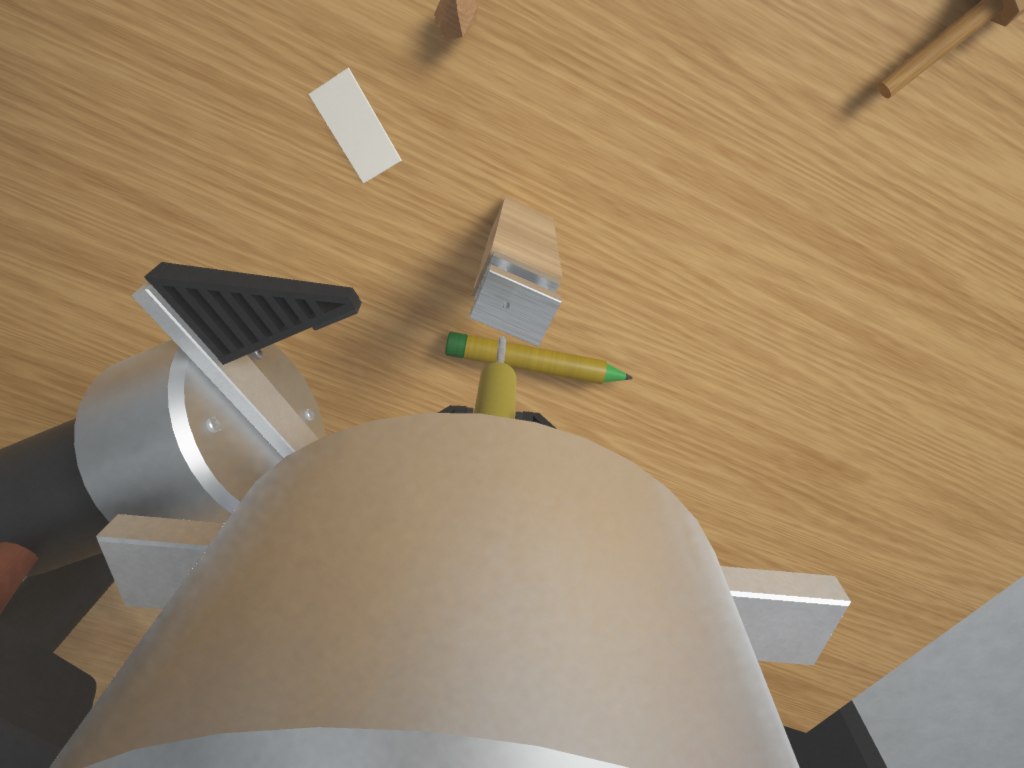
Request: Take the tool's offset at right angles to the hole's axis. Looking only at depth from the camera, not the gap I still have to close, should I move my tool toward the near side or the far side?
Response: Toward the near side.
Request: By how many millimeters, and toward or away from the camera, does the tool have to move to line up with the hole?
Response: 5 mm toward the camera.
